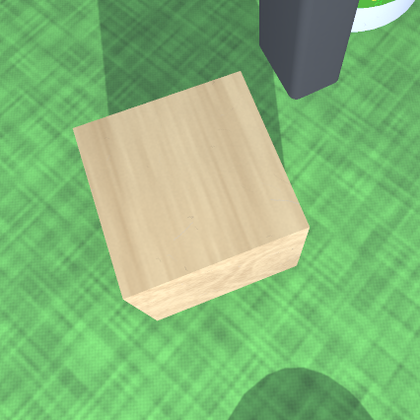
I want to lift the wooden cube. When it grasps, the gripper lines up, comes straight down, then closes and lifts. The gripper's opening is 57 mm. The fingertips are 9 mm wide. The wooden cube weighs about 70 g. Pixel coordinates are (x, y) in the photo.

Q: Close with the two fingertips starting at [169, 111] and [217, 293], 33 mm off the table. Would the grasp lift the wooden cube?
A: Yes
